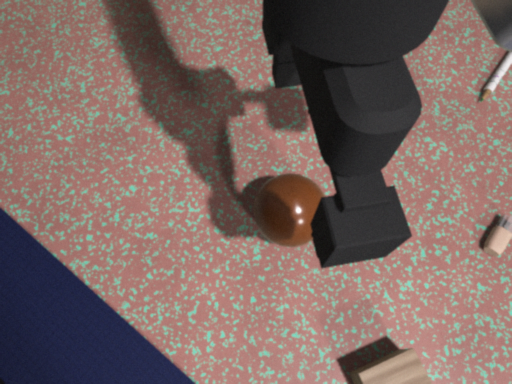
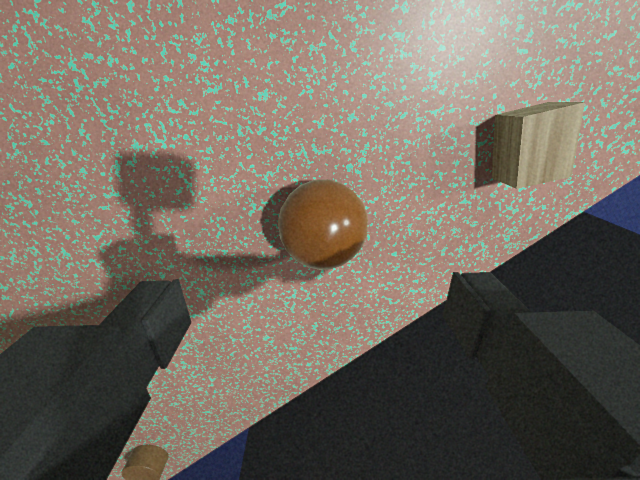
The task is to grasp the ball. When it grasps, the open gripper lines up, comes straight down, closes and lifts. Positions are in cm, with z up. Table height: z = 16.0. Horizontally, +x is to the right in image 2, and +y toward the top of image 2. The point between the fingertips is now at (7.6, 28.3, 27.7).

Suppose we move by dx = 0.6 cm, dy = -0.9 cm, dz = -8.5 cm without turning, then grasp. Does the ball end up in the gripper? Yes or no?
Yes
